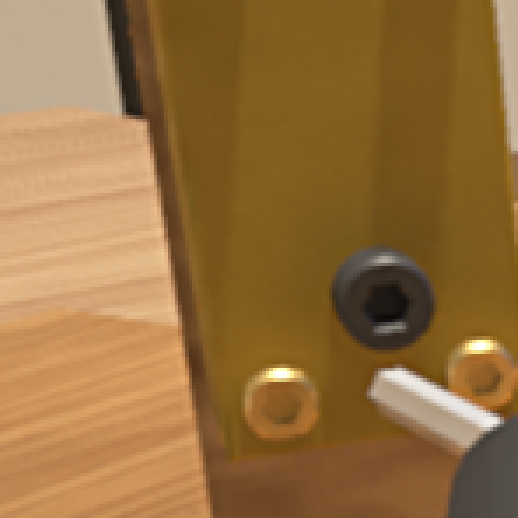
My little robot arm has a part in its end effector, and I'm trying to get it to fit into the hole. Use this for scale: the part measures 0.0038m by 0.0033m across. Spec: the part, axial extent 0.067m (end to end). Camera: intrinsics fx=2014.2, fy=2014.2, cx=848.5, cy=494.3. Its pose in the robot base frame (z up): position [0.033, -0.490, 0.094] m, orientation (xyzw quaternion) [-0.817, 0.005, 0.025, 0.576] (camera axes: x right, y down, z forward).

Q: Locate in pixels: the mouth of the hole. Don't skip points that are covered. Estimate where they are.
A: (388,305)
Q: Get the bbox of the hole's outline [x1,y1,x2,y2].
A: [365, 284, 411, 327]
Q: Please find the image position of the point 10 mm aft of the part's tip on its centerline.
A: (442,417)
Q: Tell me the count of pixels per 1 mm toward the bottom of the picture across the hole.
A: 10.5
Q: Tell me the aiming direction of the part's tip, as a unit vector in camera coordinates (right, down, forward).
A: [-0.57, -0.25, 0.78]
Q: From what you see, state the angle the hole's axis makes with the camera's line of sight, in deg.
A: 15°
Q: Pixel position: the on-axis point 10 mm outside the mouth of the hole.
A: (405,330)
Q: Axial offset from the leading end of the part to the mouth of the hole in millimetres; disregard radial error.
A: Hard to tell from nearly end-on: probably 14 to 35 mm. A look from the side would settle it.
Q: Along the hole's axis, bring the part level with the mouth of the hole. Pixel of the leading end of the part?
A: (343,313)
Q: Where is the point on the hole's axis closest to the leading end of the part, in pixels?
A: (441,380)
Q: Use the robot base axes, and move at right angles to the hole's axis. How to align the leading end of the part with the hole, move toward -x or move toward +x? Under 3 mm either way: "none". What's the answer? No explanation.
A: +x
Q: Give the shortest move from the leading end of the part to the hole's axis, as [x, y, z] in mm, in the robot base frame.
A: [3.8, 1.6, 0.2]
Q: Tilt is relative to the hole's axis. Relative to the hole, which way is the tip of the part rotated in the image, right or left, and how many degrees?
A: Left, 14 degrees
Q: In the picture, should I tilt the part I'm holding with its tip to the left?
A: No
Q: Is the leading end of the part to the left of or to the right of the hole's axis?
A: left
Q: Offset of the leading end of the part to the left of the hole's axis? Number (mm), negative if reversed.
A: 4
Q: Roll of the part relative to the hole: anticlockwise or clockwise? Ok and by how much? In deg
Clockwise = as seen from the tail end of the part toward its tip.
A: clockwise, 3°
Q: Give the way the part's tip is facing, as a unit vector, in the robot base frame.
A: [-0.59, 0.81, 0.00]
